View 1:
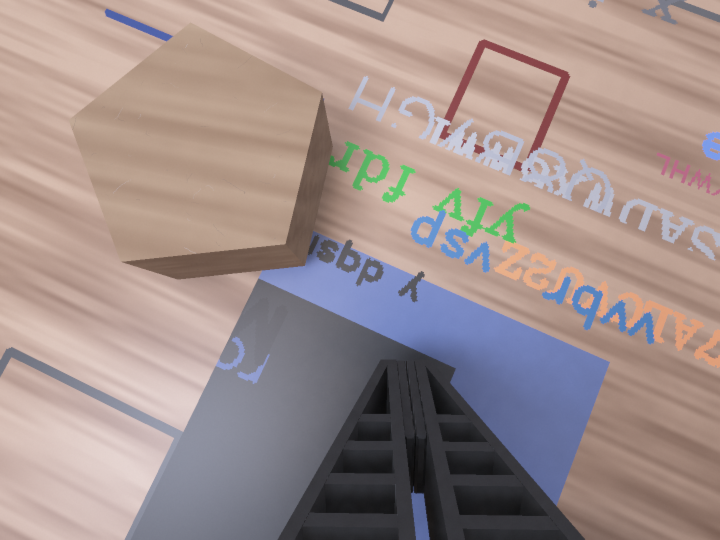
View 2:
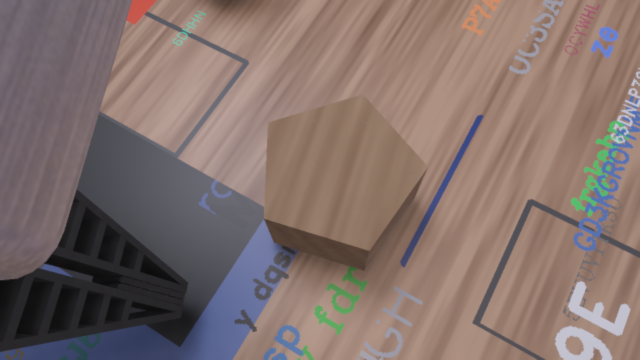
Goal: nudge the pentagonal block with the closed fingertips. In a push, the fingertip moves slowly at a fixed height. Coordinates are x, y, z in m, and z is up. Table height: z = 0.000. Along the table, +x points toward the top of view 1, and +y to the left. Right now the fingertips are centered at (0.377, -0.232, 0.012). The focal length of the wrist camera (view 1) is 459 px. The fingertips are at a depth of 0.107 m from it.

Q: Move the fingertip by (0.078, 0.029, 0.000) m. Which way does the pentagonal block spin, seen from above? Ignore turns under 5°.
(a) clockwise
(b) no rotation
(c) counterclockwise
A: c

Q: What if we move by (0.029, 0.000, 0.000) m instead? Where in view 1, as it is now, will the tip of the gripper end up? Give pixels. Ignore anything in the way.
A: (402, 263)
